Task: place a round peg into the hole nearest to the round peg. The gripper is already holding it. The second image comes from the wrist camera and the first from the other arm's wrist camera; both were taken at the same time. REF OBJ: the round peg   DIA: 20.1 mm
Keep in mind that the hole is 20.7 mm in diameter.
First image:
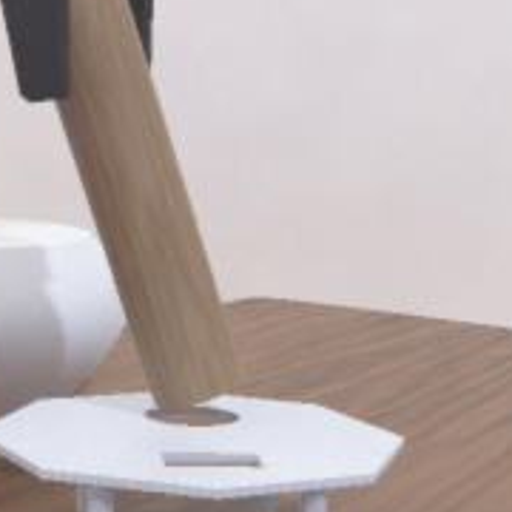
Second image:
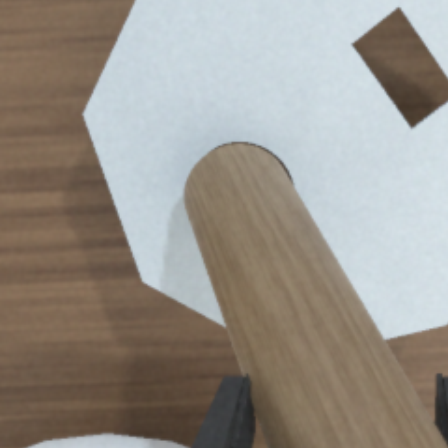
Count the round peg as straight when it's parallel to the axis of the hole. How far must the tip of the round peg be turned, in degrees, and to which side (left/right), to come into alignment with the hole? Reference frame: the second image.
17 degrees, right
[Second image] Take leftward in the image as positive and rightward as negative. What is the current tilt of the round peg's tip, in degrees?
17°
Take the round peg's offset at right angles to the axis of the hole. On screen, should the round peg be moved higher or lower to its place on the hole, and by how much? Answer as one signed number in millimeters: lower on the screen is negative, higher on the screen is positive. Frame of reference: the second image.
-1.3 mm
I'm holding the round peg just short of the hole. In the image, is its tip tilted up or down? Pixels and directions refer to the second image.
Up
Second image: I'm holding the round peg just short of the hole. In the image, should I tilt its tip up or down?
Down
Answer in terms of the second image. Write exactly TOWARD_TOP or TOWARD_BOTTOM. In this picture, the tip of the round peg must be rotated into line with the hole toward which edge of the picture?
TOWARD_BOTTOM
